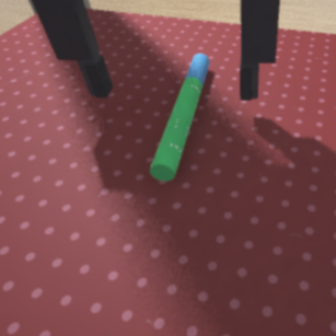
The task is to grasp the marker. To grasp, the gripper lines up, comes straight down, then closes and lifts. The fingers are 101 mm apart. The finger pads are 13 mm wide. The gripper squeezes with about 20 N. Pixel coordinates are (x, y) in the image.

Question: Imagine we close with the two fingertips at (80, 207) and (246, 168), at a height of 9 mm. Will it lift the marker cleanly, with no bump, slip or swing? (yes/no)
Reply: no
